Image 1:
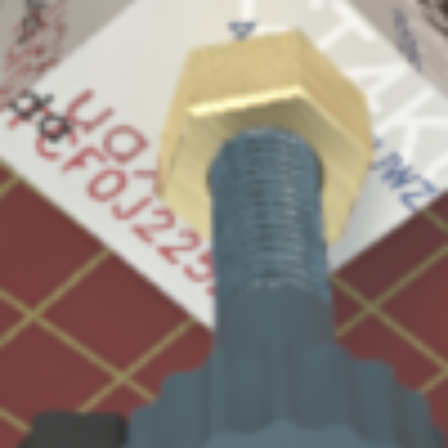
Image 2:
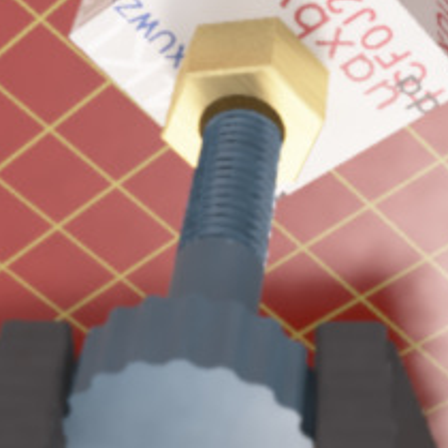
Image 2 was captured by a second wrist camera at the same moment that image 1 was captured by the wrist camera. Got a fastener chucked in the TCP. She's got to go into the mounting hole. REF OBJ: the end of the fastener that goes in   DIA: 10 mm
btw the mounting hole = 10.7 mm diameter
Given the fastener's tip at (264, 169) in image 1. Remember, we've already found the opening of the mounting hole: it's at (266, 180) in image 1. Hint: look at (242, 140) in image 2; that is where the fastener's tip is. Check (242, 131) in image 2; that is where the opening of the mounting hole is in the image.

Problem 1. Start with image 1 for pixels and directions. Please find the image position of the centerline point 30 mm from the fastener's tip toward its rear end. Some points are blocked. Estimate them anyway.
(277, 391)

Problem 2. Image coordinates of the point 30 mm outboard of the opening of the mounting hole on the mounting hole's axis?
(275, 402)

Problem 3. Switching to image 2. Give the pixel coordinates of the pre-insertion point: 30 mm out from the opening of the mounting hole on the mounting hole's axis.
(211, 310)

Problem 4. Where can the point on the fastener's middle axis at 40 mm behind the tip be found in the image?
(195, 394)

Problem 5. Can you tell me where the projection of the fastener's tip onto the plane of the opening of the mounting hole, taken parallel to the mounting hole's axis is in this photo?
(243, 139)

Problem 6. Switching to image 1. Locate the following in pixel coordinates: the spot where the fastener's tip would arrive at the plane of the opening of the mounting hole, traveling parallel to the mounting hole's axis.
(264, 168)

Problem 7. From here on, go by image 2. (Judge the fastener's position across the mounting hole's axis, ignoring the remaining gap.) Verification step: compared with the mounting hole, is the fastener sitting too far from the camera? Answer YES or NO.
YES

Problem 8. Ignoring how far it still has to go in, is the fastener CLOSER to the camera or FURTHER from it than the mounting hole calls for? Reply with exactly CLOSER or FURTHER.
FURTHER

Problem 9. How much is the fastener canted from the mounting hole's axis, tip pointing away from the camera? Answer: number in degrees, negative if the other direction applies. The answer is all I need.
0

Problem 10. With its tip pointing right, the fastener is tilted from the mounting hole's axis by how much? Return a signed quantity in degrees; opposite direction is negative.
1

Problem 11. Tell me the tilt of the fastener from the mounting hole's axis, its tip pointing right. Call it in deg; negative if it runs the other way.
1

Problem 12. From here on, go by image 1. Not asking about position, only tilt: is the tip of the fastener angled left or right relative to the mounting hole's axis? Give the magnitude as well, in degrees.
Left, 1°
